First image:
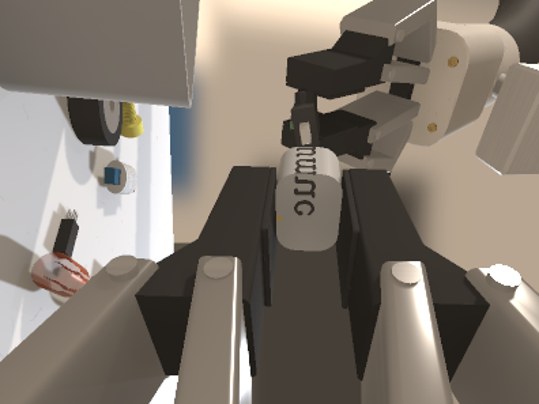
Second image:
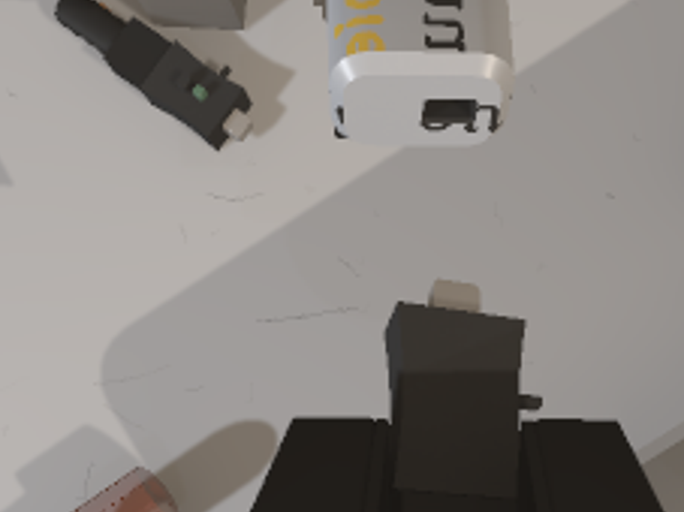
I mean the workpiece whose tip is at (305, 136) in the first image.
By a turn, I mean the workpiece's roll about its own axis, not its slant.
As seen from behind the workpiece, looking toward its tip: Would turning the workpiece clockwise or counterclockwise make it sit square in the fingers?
Counterclockwise
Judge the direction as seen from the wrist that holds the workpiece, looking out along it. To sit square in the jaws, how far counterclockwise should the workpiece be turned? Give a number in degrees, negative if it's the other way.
15
